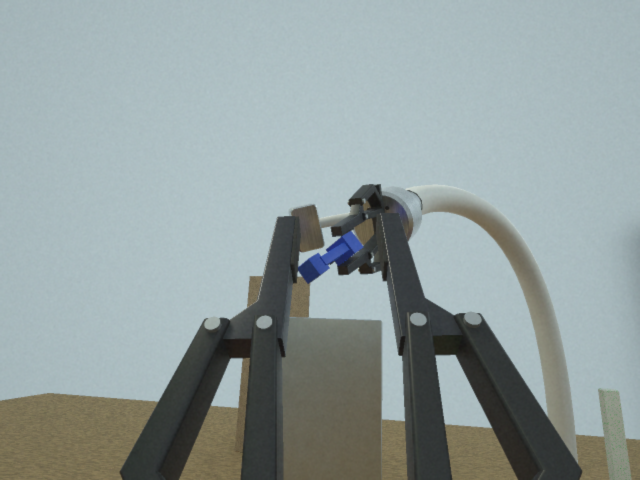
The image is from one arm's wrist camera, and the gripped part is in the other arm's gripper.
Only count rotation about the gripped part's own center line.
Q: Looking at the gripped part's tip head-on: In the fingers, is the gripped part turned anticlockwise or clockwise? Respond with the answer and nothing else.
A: Anticlockwise
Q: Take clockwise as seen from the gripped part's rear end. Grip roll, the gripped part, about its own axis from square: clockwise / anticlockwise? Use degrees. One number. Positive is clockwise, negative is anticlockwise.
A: 32
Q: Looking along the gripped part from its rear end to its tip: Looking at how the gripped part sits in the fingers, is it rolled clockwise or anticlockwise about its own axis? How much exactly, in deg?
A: Clockwise, 32°
